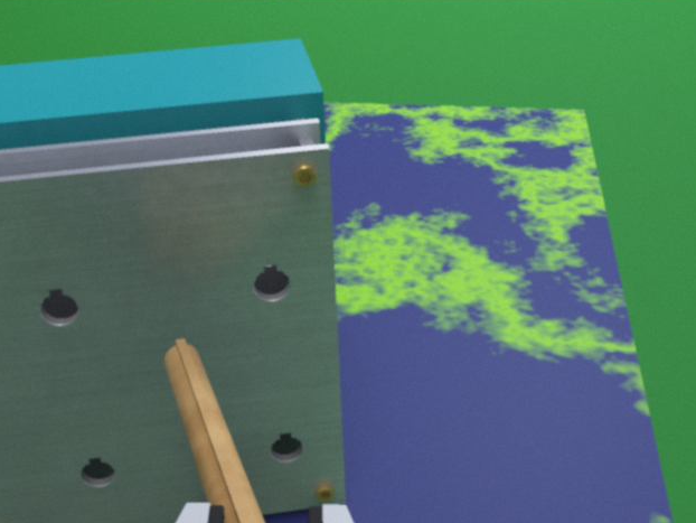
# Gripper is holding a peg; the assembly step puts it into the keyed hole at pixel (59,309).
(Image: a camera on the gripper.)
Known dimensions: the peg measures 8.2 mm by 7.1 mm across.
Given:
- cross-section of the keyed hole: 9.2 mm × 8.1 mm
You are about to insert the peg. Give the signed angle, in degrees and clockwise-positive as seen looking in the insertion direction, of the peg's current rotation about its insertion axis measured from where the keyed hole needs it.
+4°
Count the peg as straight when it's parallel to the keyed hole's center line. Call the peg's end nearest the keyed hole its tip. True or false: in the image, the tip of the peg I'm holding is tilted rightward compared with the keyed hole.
False
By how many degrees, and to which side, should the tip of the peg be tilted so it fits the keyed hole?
10° to the right
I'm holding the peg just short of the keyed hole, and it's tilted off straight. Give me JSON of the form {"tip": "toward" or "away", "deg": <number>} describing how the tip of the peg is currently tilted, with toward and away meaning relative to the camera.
{"tip": "away", "deg": 9}
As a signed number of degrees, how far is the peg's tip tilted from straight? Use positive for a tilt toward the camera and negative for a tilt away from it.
-9°
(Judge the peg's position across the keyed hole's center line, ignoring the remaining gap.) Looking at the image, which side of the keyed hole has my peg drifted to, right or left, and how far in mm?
Right, 26.8 mm
